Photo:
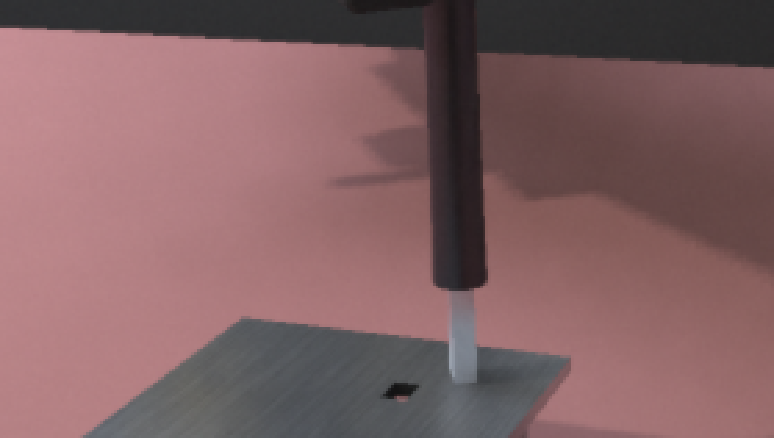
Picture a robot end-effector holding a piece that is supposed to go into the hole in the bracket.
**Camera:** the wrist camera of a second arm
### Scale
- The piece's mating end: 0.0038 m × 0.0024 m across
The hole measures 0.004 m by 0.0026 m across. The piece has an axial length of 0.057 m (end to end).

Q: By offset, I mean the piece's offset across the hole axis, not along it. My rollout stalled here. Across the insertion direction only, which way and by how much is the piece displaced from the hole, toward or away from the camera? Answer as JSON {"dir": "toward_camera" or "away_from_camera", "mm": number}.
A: {"dir": "away_from_camera", "mm": 3}
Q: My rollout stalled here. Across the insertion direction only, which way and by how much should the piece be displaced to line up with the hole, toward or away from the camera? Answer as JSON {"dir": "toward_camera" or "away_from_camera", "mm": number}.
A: {"dir": "toward_camera", "mm": 3}
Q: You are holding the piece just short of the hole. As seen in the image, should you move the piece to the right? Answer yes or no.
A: No
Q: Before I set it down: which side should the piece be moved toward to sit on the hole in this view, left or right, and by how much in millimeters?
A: Left, 7 millimeters
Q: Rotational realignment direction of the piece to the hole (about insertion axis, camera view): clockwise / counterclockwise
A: clockwise
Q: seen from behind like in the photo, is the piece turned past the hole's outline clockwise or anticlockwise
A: anticlockwise
